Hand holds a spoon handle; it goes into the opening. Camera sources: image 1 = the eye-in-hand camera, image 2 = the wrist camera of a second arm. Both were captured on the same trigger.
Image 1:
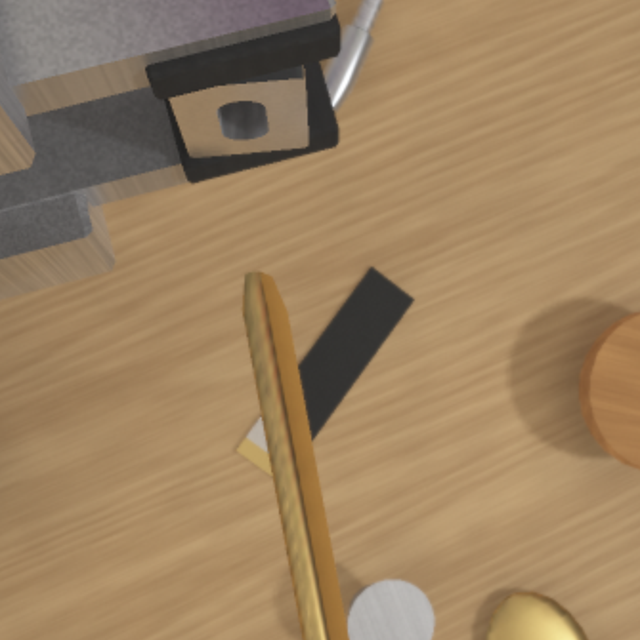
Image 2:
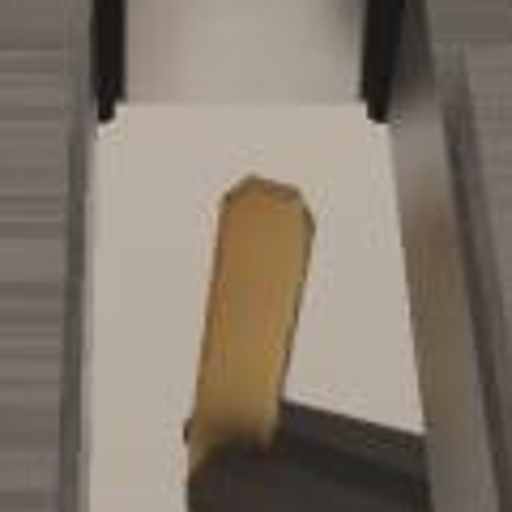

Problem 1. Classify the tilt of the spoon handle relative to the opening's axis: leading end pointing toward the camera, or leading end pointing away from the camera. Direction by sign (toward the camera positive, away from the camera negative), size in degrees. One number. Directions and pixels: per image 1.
3
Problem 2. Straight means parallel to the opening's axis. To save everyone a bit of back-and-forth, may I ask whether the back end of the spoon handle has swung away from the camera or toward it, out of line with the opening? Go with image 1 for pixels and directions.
Away
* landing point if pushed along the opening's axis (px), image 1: [241, 108]
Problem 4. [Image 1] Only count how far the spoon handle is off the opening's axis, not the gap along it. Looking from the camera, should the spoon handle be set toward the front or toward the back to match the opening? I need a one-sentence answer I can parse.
It should be set toward the back.
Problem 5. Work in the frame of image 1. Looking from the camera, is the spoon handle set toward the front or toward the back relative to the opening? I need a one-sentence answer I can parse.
It is set toward the front.
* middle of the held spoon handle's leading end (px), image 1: [258, 275]
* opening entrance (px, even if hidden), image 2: [237, 41]
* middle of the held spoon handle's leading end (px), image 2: [272, 188]
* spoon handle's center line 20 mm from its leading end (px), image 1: [291, 452]
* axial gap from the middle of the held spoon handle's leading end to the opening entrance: 20 mm
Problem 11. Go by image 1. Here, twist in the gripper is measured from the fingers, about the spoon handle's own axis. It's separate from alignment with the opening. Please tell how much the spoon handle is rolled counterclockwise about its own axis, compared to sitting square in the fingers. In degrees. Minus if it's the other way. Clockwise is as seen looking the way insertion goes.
16
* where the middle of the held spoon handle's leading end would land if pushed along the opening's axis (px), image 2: [281, 41]
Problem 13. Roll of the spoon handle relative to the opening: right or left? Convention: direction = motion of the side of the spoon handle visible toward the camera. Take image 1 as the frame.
left
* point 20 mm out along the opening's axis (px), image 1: [260, 286]
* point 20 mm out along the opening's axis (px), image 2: [231, 191]
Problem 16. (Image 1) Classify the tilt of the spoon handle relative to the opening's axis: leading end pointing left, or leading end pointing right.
left
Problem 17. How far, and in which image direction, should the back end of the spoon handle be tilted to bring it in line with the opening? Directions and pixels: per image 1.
5° to the left
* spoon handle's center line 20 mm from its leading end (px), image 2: [252, 306]
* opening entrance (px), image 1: [243, 121]
